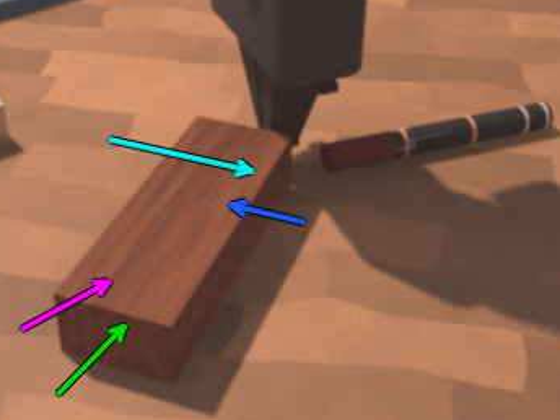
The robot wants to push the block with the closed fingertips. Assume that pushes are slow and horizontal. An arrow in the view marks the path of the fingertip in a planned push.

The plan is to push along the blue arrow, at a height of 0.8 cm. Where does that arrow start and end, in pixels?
From (303, 221) to (231, 205)

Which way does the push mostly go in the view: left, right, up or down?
left

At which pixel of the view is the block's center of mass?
(187, 233)

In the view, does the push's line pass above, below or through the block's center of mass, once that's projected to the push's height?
Above it

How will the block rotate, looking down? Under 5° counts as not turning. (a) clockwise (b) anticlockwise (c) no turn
b
